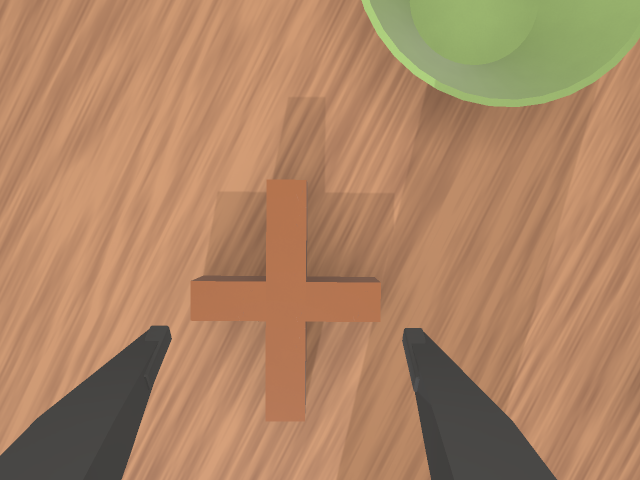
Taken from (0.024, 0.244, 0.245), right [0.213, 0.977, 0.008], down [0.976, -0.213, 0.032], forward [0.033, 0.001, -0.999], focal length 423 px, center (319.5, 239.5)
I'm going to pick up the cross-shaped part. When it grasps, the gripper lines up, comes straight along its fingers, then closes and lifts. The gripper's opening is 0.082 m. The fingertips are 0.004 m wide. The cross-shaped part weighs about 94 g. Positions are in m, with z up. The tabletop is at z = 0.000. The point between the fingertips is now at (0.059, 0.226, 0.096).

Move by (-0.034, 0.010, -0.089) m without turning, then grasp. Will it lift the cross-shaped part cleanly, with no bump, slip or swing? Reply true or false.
true

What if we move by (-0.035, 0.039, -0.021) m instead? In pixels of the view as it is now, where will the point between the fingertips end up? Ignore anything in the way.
(366, 214)

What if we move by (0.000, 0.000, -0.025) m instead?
(291, 317)

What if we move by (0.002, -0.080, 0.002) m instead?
(64, 389)
